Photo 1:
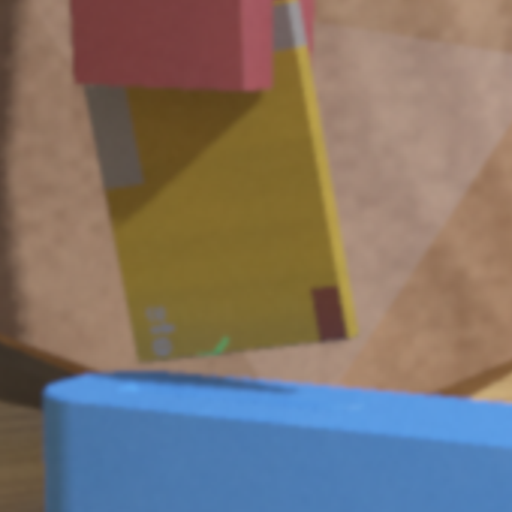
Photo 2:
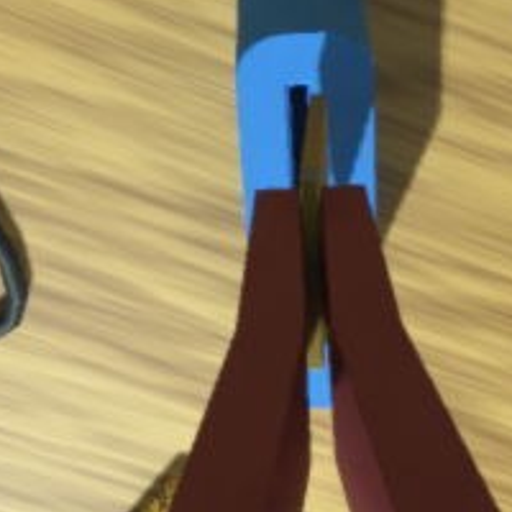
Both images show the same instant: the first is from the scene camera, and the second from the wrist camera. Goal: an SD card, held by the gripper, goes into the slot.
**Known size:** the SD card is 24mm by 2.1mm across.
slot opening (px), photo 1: (237, 397)
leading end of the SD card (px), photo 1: (246, 350)
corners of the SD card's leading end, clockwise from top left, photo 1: (138, 364), (149, 359), (359, 335), (349, 340)
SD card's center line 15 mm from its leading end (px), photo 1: (217, 197)
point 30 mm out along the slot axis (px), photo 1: (237, 81)
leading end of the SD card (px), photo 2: (321, 178)
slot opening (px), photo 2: (301, 166)
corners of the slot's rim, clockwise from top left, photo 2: (289, 87), (308, 86), (313, 240), (296, 241)
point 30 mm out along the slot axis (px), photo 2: (308, 293)
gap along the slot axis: 4 mm
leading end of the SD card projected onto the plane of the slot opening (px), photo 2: (320, 162)
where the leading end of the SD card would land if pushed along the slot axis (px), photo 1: (246, 392)
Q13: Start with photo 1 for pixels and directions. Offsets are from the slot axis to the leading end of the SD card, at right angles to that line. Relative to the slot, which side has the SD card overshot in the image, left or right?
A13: Right
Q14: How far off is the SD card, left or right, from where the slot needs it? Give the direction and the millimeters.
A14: 1 mm right
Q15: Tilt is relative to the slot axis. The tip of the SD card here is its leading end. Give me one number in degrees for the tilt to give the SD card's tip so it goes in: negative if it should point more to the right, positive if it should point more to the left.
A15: +11°
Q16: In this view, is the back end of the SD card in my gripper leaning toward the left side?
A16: Yes
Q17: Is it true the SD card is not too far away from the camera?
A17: No
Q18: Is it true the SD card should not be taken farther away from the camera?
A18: Yes
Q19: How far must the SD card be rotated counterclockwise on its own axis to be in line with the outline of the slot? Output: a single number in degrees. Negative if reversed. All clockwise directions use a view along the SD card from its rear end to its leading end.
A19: 0
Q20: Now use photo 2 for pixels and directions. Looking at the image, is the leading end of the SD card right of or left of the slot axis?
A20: right
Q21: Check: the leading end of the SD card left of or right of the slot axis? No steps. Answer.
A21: right
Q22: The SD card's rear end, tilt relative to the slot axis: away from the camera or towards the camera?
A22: towards
